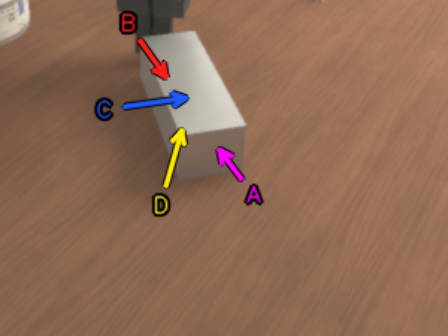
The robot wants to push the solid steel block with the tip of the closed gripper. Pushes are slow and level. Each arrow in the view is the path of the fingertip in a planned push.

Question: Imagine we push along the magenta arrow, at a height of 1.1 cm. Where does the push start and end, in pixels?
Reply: From (241, 178) to (219, 149)

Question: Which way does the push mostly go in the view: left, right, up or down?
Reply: up

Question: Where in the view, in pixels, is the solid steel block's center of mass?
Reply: (187, 98)

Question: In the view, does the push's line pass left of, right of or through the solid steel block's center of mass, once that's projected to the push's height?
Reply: Through it

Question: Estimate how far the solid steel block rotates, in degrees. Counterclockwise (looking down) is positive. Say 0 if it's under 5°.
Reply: 0
